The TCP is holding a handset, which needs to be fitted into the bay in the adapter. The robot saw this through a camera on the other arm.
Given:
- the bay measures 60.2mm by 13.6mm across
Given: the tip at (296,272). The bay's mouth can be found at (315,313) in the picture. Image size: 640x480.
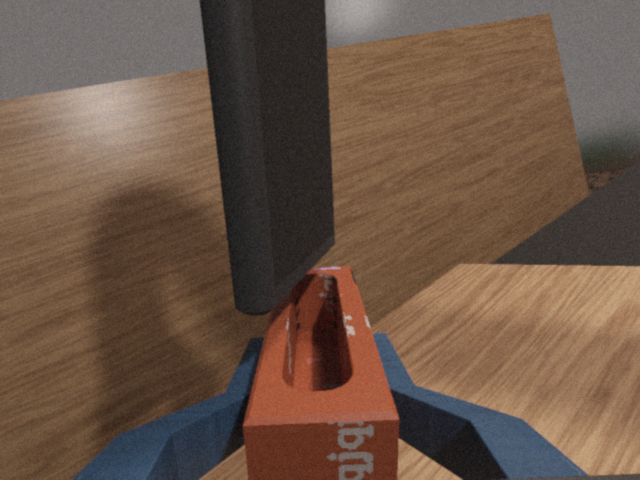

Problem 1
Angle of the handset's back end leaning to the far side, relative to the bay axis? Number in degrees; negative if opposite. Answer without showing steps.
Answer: 0.8

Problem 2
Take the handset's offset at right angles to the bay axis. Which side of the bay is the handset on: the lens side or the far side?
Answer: the far side

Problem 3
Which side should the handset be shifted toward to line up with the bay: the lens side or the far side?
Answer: the lens side

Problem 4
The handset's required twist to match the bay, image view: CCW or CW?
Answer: CCW

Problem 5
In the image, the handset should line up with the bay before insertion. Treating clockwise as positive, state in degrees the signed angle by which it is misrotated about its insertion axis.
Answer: +17.9°

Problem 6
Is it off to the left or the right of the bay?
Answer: left

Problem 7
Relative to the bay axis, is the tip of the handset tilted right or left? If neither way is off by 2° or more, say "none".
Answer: none
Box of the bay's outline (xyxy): [279, 272, 355, 391]
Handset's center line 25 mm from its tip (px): (290,177)
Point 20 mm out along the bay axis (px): (313,238)
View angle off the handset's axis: 71.0°
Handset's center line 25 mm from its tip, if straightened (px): (292,177)
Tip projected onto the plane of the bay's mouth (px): (298,303)
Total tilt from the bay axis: 1.4°
